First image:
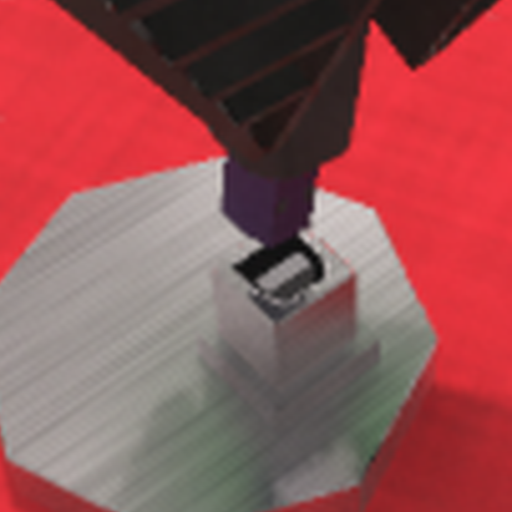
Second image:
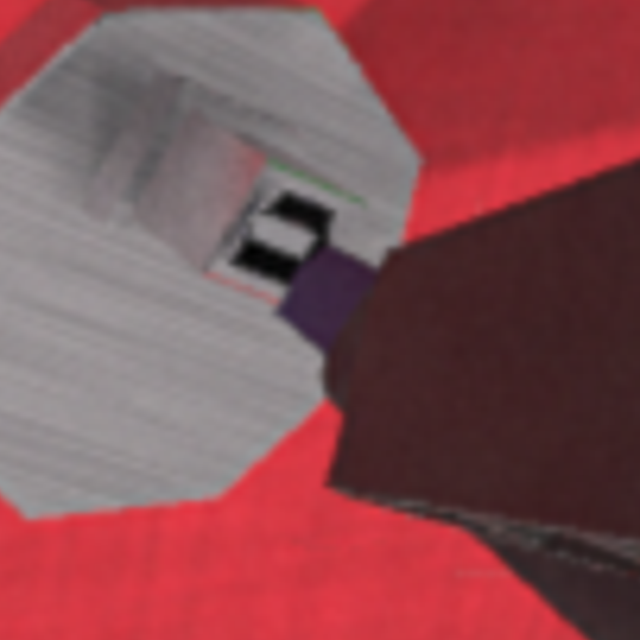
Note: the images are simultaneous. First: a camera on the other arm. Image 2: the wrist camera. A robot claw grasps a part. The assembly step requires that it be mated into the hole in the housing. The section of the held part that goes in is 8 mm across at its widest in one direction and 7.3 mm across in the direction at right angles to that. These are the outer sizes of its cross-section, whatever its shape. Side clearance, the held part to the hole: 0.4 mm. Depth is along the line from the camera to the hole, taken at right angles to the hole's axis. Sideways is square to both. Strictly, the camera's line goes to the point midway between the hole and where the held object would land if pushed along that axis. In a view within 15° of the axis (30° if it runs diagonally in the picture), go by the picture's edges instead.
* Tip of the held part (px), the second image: (332, 292)
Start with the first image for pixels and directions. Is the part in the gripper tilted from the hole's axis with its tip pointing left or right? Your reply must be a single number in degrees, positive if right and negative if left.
-7
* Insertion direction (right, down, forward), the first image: [-0.04, 0.71, 0.71]
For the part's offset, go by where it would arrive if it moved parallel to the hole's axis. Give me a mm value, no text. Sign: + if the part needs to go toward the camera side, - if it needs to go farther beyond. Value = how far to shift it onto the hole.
1.0
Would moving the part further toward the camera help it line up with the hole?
Yes
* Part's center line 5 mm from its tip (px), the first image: (273, 185)
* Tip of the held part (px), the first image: (269, 218)
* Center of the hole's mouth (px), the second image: (287, 239)
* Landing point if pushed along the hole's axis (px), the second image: (281, 255)
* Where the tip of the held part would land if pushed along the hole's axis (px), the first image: (272, 261)
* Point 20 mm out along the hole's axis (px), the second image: (437, 345)
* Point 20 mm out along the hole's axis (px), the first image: (277, 144)
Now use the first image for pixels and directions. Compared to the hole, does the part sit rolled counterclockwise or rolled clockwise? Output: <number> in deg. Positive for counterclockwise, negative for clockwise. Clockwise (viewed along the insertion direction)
-2
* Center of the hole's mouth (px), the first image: (283, 267)
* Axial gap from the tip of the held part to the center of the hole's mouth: 7.4 mm
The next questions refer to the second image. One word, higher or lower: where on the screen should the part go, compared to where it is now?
higher
